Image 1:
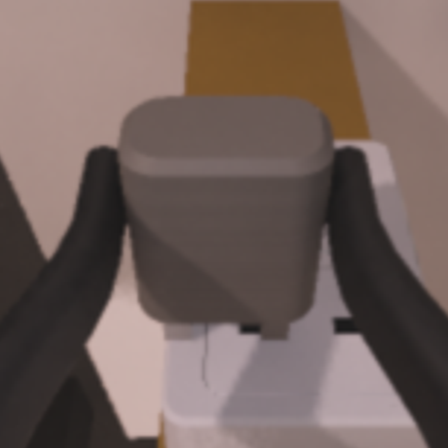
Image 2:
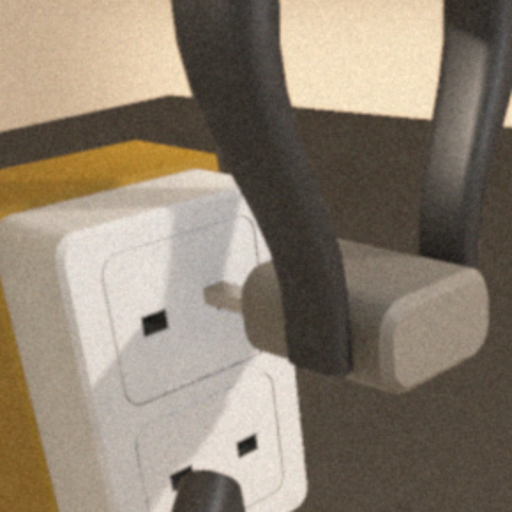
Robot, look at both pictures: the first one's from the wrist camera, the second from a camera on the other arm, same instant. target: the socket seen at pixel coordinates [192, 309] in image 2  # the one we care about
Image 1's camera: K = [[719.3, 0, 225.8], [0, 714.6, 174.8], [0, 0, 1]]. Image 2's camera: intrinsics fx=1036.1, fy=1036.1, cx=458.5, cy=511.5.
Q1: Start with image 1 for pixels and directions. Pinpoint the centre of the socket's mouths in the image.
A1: x=301, y=326

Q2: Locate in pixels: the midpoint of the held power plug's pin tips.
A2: x=226, y=334

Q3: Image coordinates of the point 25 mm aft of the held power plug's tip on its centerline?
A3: x=226, y=265

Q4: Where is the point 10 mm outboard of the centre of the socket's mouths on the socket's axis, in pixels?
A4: x=304, y=300

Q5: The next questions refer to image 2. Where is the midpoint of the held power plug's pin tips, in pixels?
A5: x=246, y=279

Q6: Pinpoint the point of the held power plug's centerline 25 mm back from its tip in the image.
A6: x=319, y=299

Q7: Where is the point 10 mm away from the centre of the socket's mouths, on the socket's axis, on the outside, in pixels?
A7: x=220, y=317

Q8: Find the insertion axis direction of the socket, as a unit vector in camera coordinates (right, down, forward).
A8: [-0.80, -0.30, 0.53]

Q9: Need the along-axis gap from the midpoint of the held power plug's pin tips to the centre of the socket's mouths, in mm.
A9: 0.1

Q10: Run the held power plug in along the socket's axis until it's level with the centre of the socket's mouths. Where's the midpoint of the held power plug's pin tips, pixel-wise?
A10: x=245, y=279

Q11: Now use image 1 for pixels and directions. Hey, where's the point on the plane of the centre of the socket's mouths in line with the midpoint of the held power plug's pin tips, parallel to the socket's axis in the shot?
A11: x=226, y=335

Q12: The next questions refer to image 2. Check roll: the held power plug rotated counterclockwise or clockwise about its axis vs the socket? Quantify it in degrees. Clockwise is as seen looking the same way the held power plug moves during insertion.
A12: 0°

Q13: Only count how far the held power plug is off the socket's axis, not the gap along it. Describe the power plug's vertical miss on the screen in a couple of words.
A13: Too far up

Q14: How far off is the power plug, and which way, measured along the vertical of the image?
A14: 10.4 mm toward the top

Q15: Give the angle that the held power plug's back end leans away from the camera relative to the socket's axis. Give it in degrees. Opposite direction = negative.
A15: 0

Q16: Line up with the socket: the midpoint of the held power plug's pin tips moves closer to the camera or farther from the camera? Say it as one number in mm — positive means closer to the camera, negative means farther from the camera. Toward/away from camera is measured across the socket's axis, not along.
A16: 14.4

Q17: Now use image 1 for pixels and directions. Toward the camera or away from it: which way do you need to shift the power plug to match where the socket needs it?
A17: Away

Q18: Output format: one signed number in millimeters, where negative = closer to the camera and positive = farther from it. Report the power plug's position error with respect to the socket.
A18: -4.0
